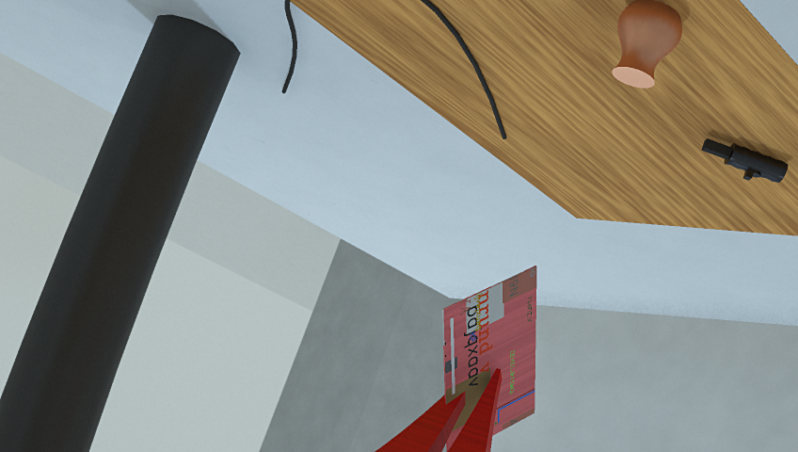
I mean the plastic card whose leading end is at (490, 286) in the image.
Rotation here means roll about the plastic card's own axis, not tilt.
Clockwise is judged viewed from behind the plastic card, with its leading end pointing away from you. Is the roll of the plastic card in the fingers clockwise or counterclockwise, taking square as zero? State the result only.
Counterclockwise
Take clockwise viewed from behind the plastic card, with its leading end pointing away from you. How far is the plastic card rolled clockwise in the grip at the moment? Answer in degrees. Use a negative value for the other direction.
-25
